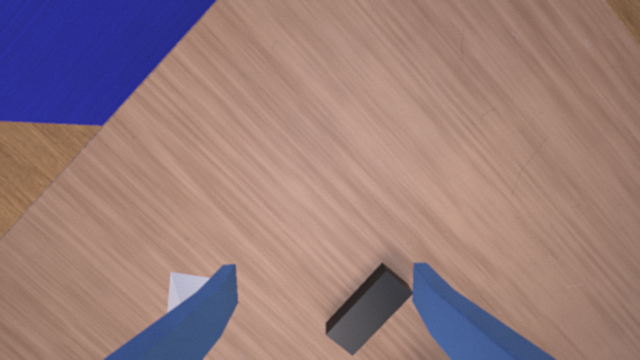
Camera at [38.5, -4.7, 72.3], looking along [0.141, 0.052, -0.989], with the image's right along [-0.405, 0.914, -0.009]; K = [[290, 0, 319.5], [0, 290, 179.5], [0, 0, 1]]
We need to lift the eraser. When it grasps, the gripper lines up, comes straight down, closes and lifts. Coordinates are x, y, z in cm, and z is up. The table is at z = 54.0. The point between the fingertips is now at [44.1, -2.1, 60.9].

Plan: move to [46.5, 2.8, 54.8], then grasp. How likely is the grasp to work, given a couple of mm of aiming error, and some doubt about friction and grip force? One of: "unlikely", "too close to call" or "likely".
likely
